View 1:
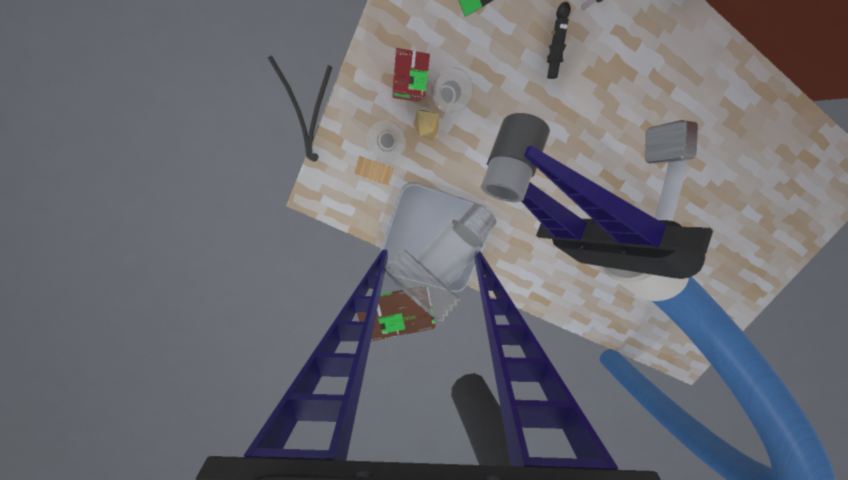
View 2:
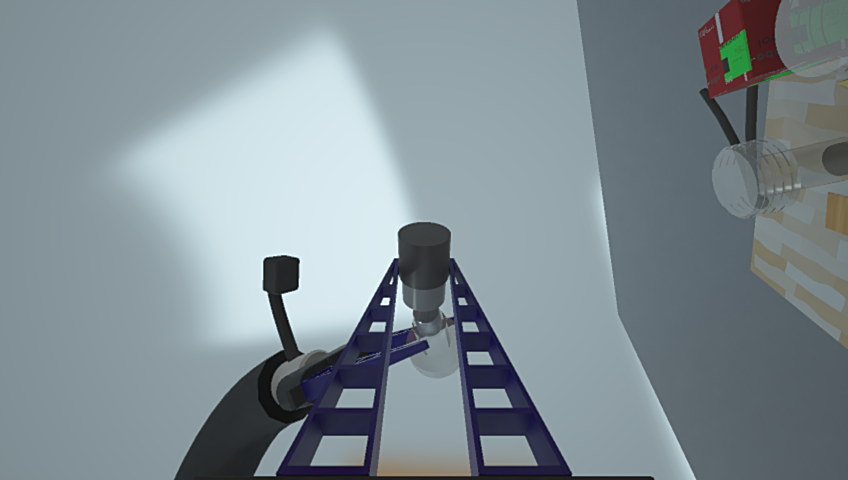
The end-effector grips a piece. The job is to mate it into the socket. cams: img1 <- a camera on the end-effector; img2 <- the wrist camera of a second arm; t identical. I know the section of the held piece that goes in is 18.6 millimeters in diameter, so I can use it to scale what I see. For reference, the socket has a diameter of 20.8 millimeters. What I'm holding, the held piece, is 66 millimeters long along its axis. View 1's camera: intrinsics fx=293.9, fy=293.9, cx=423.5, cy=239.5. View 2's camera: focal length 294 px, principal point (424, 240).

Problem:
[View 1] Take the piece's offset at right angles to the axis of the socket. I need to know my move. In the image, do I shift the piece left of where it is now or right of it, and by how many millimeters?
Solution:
Right of it, 5.1 mm
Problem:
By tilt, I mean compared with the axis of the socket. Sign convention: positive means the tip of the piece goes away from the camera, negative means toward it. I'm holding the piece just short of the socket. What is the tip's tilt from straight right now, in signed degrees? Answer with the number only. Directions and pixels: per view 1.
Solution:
4
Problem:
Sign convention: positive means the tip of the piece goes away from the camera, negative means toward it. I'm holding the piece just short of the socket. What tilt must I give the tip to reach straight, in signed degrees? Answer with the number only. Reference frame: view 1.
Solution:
-4
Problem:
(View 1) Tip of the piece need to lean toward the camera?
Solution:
Yes
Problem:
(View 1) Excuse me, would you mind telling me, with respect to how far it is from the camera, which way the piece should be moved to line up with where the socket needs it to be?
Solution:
Farther from the camera
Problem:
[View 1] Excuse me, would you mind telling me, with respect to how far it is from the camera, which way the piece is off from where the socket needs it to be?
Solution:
Too near the camera
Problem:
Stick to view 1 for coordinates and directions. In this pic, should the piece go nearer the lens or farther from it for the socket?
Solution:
Farther
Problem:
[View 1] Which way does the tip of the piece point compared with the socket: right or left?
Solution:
Right
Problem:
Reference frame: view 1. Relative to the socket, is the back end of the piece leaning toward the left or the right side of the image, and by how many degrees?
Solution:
Toward the left side, 20 degrees
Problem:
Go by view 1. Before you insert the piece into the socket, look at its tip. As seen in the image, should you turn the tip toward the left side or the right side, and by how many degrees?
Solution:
The left side, 20 degrees
